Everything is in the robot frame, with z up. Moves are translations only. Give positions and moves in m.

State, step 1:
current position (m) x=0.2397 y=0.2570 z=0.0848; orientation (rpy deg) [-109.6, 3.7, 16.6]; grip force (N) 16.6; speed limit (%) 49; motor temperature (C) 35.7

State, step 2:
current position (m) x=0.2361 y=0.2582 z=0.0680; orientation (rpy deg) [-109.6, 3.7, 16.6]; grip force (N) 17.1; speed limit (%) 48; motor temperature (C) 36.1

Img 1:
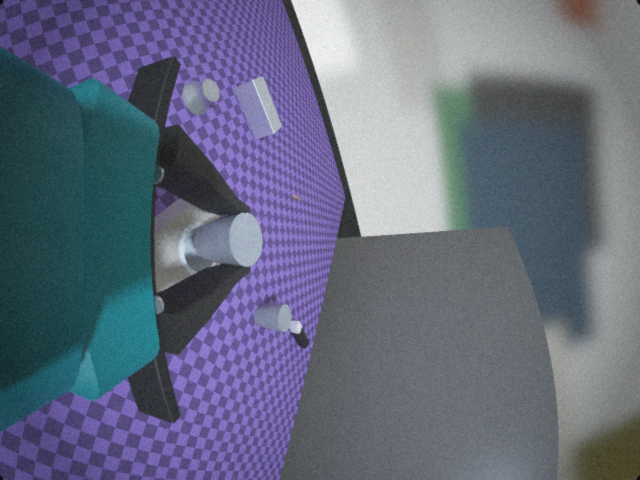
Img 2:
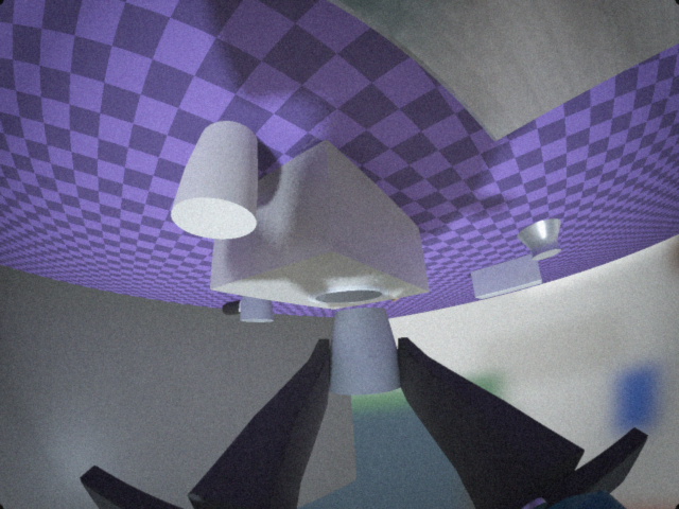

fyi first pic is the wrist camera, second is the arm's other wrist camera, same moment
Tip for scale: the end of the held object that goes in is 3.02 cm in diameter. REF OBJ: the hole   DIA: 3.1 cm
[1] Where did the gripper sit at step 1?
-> x=0.2397 y=0.2570 z=0.0848
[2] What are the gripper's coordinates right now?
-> x=0.2361 y=0.2582 z=0.0680
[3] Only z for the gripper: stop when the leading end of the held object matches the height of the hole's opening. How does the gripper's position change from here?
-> x=0.0000 y=0.0000 z=-0.0071
